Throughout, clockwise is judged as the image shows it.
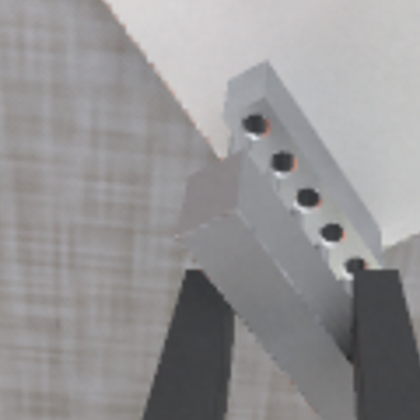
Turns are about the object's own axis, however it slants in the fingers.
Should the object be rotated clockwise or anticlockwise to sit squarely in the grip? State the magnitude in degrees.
30° clockwise
